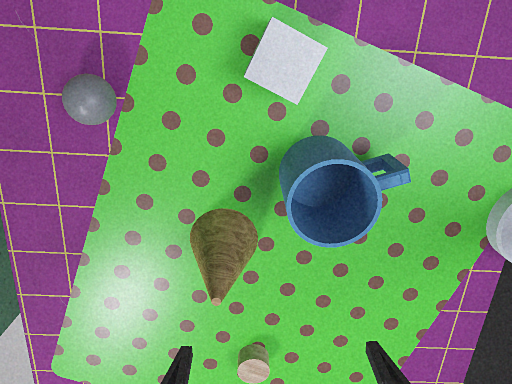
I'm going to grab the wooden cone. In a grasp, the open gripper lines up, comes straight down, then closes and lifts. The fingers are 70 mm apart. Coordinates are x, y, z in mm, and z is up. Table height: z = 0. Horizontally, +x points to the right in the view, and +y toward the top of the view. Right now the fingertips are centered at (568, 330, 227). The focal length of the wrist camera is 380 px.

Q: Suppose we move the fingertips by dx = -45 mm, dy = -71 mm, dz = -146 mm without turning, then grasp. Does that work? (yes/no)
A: yes

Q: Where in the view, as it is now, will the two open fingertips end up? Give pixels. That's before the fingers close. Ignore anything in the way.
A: (167, 285) and (252, 283)

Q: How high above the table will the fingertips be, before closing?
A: 81 mm
